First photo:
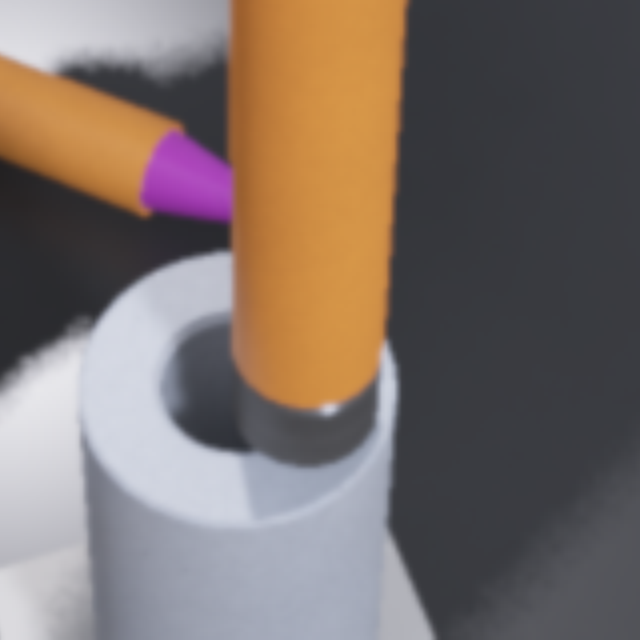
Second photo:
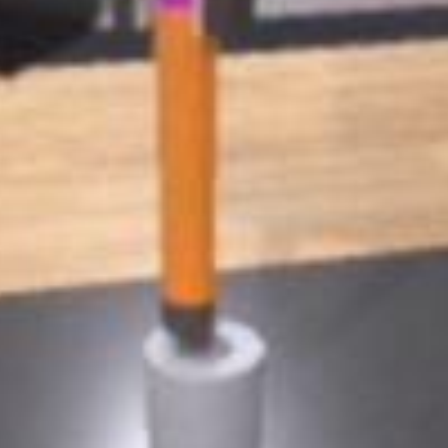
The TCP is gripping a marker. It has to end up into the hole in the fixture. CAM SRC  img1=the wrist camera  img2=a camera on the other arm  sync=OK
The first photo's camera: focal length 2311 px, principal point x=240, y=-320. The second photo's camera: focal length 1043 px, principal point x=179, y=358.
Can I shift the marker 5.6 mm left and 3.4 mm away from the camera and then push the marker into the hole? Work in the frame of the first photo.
Yes. It's already straight, so go ahead.
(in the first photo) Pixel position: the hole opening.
x=236, y=380
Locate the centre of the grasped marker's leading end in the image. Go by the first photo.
x=305, y=409
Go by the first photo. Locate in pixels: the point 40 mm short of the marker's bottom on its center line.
x=315, y=72
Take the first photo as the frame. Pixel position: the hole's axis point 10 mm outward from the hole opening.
x=236, y=305
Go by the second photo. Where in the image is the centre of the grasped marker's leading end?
x=188, y=329
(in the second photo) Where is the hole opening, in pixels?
x=203, y=346
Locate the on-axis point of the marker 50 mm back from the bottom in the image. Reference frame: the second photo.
x=186, y=105
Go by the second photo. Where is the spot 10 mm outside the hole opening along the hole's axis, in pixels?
x=203, y=305
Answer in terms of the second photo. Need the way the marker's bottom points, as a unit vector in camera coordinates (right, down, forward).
[0.01, 0.86, 0.50]
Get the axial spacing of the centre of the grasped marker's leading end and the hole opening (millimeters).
1.2 mm
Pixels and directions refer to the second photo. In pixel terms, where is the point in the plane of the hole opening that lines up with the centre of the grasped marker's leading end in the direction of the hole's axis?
x=189, y=333
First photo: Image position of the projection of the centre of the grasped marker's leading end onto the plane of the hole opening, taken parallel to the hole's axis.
x=305, y=418
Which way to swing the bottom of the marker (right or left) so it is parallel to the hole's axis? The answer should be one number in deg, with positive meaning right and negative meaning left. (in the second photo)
0
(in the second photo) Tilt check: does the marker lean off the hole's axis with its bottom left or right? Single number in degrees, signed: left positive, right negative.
0
